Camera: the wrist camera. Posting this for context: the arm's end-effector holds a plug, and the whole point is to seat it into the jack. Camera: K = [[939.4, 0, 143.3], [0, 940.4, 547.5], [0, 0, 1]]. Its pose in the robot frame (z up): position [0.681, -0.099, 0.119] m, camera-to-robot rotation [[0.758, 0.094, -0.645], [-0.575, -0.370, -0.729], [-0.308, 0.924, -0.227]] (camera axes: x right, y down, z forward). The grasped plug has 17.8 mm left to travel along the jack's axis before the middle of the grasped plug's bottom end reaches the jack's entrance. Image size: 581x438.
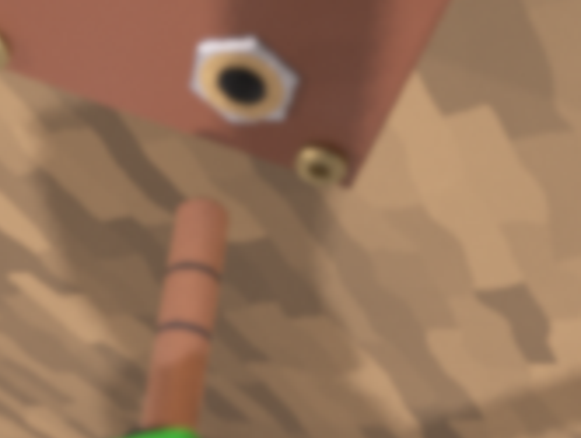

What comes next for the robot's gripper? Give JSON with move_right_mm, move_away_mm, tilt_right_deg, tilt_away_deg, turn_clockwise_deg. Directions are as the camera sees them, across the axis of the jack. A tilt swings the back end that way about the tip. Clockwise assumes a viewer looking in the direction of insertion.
{"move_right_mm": -0.7, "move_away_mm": -0.1, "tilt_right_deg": -9, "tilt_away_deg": 0, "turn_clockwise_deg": 0}
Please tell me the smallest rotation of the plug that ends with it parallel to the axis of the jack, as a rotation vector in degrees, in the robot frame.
[-6, -7, 0]
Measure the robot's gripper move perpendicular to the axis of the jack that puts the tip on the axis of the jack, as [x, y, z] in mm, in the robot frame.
[-0.4, 0.5, 0.0]
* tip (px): (204, 208)
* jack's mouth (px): (241, 85)
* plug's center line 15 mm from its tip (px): (186, 322)
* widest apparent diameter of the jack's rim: 56 px
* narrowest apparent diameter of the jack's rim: 39 px
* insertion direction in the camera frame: [0.31, -0.92, 0.23]
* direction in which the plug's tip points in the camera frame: [0.16, -0.96, 0.22]
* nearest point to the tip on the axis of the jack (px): (199, 206)
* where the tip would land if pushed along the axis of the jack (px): (246, 88)
